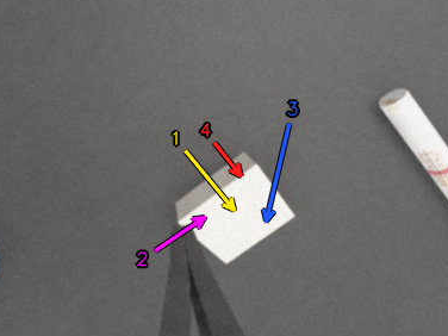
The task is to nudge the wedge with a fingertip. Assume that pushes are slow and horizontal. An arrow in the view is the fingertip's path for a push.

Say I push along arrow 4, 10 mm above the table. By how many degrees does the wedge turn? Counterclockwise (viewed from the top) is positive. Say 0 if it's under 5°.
-18
